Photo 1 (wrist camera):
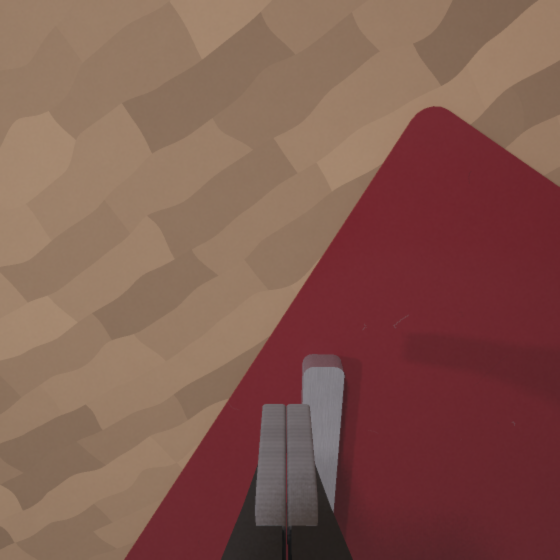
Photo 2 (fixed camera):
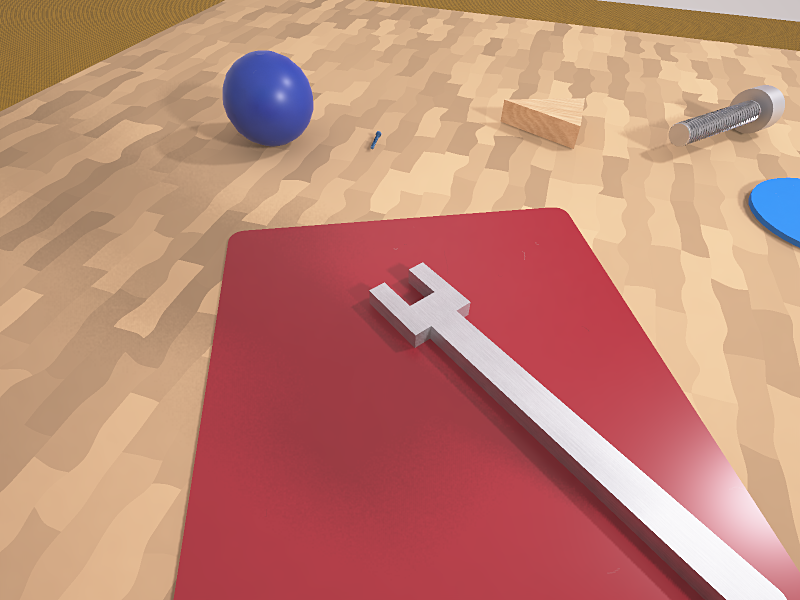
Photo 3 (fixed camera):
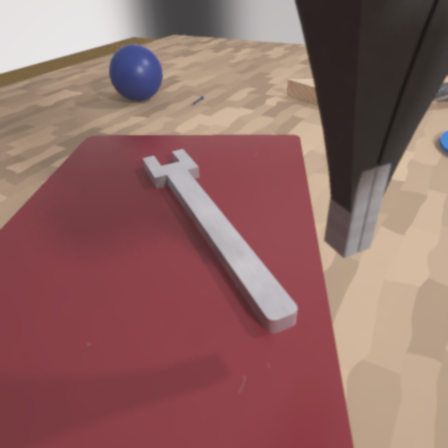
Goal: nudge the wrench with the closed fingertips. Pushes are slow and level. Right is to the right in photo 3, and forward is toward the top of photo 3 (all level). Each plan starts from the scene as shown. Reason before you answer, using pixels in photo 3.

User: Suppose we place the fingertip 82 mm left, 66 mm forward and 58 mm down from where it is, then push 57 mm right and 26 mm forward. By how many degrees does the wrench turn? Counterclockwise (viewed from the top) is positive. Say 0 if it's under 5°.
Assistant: Center of mass: [201, 210]
Path: [183, 252] to [265, 226]
Looking along the push, its line passes 41 mm right of the center of mass.
Pushing on the right turns it counterclockwise.
Answer: 26

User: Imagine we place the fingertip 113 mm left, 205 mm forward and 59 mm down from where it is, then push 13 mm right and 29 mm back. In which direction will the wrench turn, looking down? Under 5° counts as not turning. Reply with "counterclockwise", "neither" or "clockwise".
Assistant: Center of mass: [201, 210]
Path: [164, 159] to [174, 173]
The line of the push goes through the center of mass.
That leaves almost no lever to turn it.
Answer: neither
